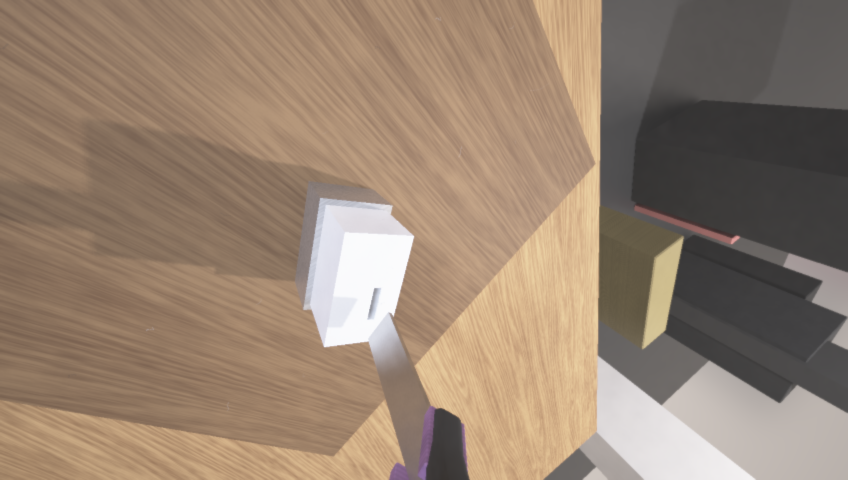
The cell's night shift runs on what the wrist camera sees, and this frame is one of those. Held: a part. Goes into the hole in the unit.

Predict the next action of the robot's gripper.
Swing the part's rear end 6.7 degrees to the right and 3.3 degrees away from the viewer, pivoting on its leading end. Twist it 23.6 degrees anticlockwise, as seen from its rear end. Shift the part 3 mm to the right and 6 mm toward the viewer. Then push it straight in.
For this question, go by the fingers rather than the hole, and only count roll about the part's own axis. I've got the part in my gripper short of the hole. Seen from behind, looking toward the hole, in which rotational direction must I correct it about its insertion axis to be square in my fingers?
Counter-clockwise
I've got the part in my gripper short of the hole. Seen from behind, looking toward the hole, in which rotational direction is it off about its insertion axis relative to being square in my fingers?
Clockwise
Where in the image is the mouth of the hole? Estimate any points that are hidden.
[374, 304]
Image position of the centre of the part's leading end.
[379, 325]
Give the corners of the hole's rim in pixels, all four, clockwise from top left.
[374, 288], [381, 288], [374, 319], [367, 320]
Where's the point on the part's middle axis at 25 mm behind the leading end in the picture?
[391, 359]
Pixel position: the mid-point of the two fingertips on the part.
[427, 448]
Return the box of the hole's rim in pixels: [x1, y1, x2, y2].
[367, 288, 381, 320]
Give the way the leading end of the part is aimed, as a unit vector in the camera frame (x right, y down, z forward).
[-0.35, -0.41, 0.84]
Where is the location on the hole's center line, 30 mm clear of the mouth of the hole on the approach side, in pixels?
[395, 339]
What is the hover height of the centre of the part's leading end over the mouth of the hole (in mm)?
10
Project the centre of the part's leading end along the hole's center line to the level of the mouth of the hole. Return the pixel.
[373, 314]
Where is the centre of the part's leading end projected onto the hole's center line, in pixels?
[380, 315]
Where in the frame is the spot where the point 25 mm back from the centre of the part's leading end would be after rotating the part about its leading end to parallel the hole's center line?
[398, 357]
